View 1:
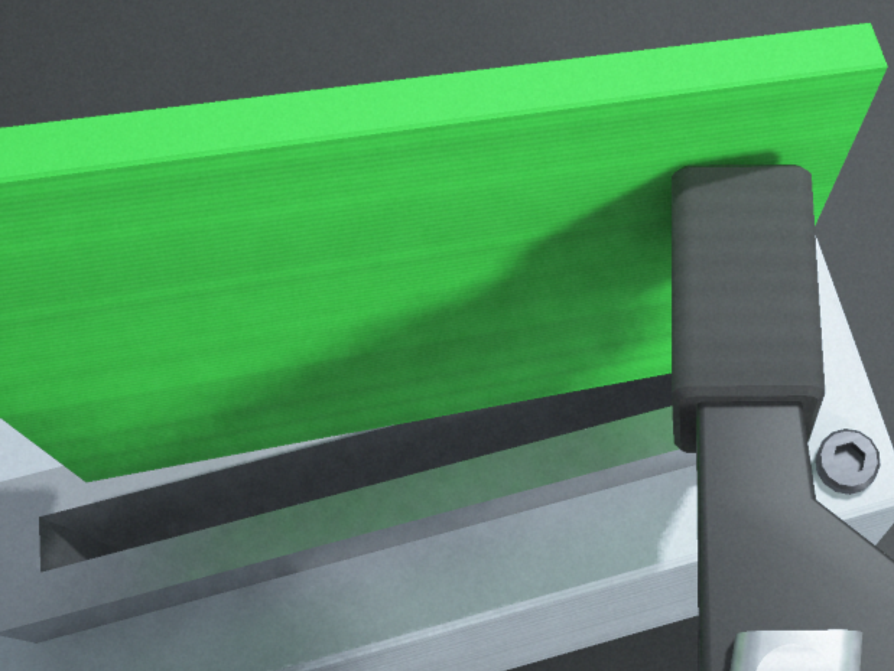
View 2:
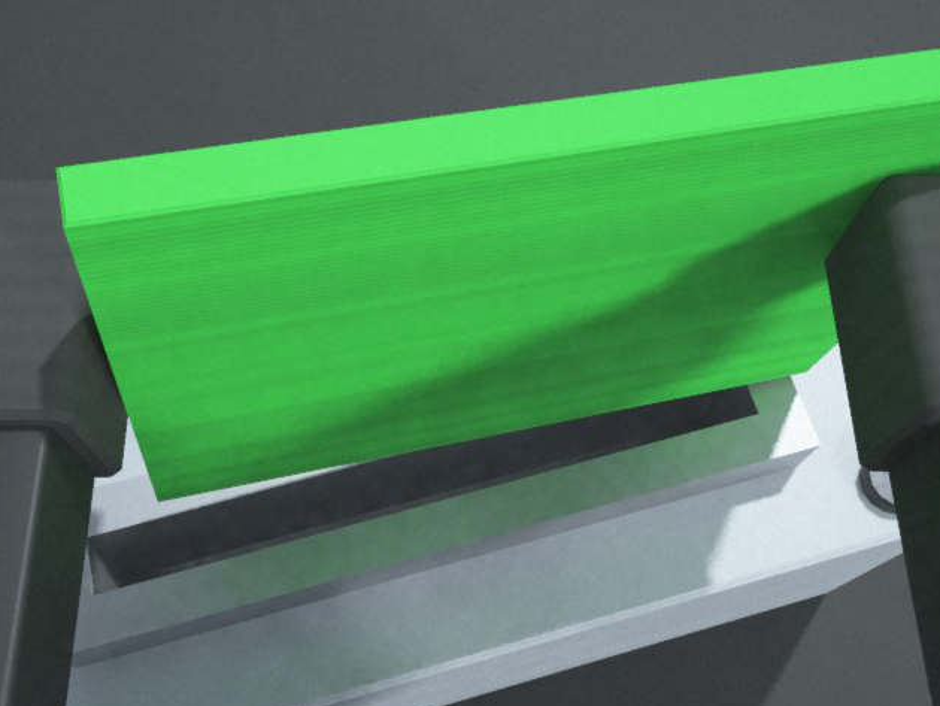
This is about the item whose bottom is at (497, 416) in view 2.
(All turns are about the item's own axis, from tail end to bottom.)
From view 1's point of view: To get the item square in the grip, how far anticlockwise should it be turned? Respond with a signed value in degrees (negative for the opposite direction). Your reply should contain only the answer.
-14
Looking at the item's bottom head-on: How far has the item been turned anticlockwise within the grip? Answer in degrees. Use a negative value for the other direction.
-14
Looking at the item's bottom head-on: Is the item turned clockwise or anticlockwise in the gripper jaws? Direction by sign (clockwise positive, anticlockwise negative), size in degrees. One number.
14
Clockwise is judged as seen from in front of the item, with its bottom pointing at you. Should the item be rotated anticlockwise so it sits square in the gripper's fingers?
Yes
